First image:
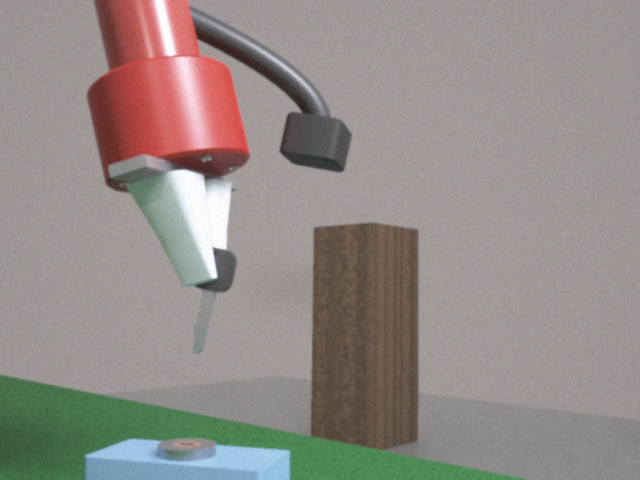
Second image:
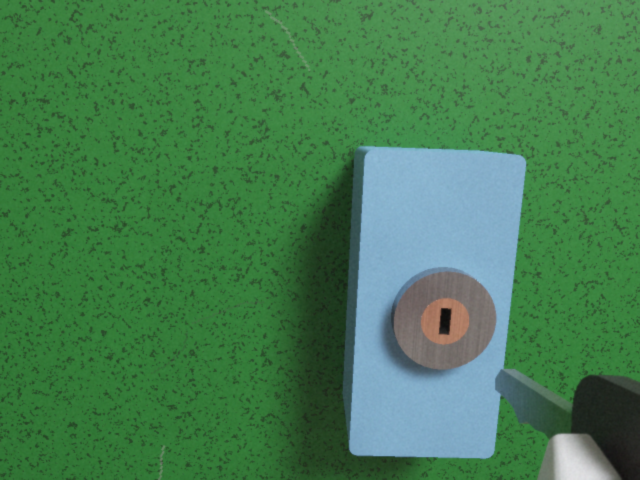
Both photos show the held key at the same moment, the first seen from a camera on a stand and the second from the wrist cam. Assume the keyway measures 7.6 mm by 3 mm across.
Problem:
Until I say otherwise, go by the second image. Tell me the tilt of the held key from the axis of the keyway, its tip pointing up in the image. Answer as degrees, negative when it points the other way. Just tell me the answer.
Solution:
-12

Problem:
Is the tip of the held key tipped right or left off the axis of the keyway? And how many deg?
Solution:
0°

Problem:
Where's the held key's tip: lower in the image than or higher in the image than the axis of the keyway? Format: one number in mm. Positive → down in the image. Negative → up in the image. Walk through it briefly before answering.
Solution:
Tip at [501, 384], keyway at [445, 321]
Gap along the axis ≈ 43.7 mm
Pushed straight in, it lands at [446, 311]
Its miss has a component of 10.2 px up in the image
Scale that way ≈ 3.49 px/mm
Offset = 10.2 / 3.49 = 2.9 mm
Answer: -2.9

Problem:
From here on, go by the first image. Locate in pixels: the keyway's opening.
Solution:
[186, 444]

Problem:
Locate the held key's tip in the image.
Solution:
[195, 353]

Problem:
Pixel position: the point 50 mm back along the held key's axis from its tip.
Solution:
[216, 253]

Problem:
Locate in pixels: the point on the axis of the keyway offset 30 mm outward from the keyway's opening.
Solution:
[188, 381]

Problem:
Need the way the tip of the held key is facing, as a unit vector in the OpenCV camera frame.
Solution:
[-0.21, 0.98, -0.04]

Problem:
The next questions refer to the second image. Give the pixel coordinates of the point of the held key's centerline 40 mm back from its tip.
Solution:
[620, 469]

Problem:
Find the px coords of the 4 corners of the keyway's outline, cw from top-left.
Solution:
[440, 307], [451, 308], [449, 334], [438, 334]

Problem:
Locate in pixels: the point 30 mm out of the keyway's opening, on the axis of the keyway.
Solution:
[478, 368]

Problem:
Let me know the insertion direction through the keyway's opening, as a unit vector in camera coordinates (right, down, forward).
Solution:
[-0.02, -0.20, 0.98]

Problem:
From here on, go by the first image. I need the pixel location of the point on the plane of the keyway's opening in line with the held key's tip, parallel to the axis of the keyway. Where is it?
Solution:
[192, 444]

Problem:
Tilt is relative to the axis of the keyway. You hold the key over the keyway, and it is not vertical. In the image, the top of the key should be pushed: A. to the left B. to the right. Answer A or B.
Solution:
A

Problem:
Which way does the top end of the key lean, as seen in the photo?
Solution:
Right

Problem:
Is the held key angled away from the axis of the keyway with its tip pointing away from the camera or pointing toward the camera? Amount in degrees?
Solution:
Away, 5°

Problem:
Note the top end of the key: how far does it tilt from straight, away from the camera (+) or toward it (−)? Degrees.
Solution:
-5°
